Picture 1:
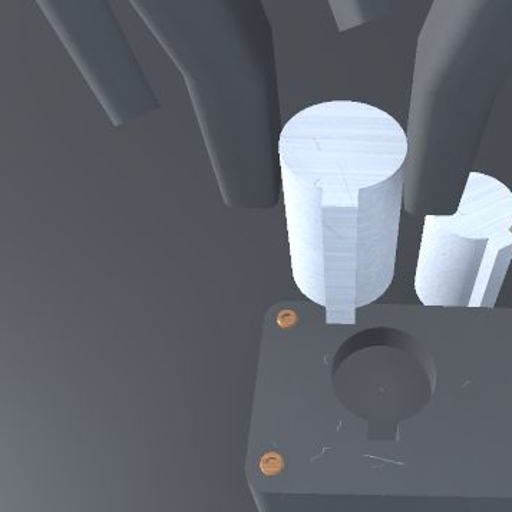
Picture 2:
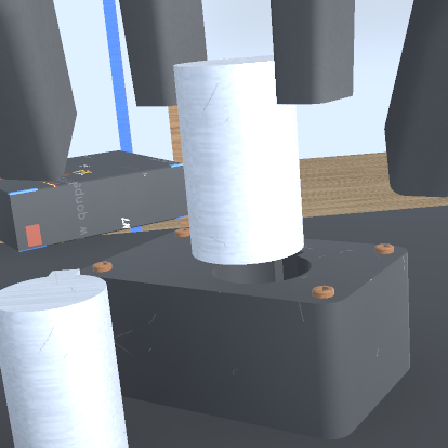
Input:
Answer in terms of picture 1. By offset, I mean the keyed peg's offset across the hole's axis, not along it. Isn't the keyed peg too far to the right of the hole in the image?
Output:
No

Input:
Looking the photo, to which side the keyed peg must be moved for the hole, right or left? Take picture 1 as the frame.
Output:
Right

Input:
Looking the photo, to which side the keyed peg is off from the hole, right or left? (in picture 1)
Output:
Left

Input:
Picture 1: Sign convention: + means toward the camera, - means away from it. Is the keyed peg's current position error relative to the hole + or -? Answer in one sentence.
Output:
The error is -.

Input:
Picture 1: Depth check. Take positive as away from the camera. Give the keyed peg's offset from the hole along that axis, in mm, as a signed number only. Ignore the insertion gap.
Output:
+20
